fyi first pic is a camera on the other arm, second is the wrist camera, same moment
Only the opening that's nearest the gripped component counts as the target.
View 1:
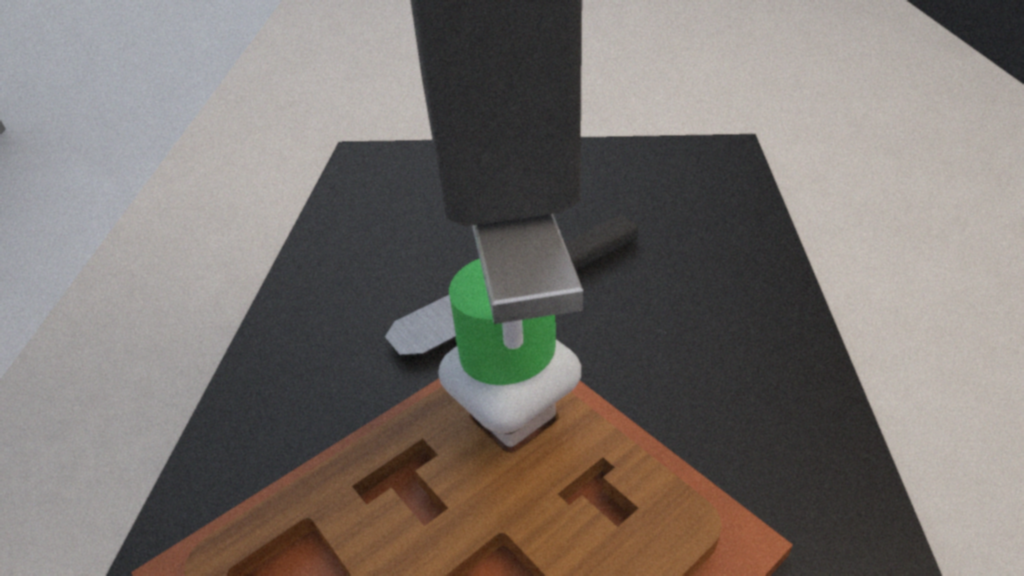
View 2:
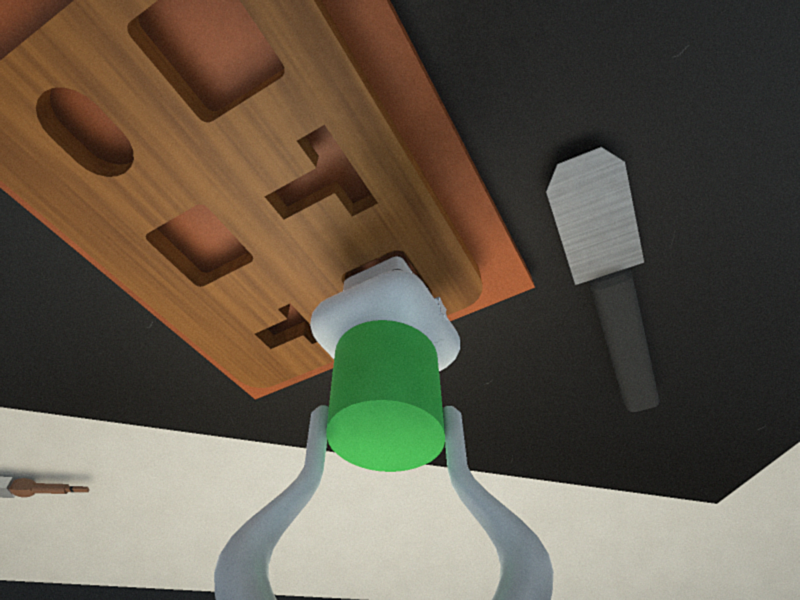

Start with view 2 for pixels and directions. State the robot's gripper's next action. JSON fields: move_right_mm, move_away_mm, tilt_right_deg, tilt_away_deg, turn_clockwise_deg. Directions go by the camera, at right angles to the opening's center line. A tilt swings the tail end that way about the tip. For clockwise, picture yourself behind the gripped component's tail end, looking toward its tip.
{"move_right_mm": 0.0, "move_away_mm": 0.0, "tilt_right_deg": 0, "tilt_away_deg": 0, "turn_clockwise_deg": 0}
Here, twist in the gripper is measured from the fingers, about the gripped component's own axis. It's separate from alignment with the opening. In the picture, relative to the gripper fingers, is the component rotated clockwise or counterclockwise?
It's rotated counterclockwise.
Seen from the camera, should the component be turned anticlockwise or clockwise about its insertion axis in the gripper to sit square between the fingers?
Clockwise
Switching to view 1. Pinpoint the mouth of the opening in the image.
(513, 415)
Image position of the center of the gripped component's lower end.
(513, 413)
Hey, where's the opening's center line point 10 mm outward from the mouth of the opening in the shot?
(512, 397)
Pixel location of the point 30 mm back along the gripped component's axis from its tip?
(508, 355)
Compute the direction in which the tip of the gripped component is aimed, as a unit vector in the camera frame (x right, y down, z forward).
[0.06, 0.76, 0.64]
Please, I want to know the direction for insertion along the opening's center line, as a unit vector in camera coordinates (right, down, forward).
[0.06, 0.76, 0.64]
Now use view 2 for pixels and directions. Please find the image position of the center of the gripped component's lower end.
(387, 289)
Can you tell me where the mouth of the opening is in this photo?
(387, 286)
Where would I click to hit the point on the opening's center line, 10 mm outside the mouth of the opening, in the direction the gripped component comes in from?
(387, 305)
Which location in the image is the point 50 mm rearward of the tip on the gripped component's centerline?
(386, 405)
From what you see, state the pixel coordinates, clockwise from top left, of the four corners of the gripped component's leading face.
(343, 280), (399, 254), (429, 297), (376, 320)
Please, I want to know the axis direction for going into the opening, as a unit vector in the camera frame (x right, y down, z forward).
[-0.01, -0.66, 0.75]
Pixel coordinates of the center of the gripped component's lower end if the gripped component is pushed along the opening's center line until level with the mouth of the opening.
(387, 286)
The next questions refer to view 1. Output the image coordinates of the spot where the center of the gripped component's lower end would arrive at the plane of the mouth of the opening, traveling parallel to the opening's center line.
(513, 416)
